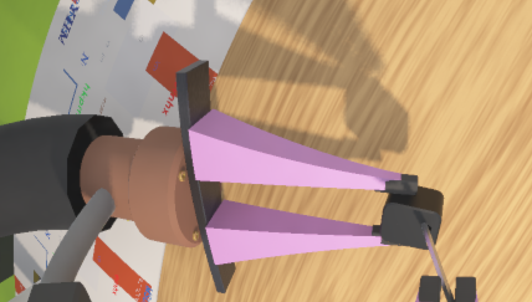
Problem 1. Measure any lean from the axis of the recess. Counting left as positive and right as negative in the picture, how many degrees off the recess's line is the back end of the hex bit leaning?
-18°
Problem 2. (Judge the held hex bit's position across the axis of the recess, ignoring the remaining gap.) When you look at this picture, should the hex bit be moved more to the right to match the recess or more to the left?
right
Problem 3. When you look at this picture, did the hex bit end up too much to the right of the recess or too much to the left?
left
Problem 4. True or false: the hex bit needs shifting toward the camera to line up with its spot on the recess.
False
